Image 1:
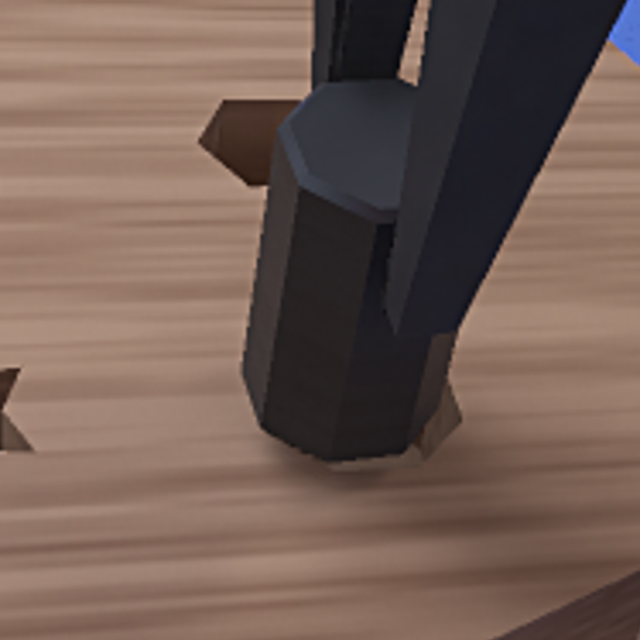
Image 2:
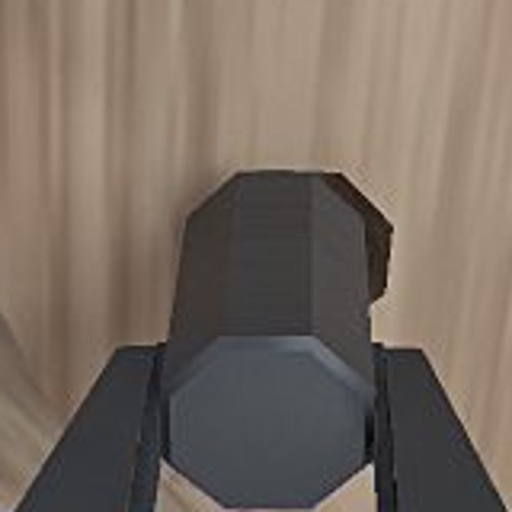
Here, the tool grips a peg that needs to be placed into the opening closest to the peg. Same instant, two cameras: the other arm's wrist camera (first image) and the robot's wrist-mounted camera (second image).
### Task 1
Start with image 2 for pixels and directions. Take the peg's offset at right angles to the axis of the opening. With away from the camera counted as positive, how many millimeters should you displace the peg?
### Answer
3 mm
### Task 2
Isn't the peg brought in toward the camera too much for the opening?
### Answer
Yes
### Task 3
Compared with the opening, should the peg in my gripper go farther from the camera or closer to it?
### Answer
It should go farther from the camera.
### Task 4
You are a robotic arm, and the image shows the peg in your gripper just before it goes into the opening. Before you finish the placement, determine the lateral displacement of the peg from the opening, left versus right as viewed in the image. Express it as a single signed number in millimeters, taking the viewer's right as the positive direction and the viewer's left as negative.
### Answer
-2 mm
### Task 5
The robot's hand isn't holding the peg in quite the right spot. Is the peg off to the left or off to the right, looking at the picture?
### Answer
It's off to the left.
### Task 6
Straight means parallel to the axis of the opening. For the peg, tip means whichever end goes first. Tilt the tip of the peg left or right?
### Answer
Left
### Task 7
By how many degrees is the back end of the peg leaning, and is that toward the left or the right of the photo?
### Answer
2°, toward the left.
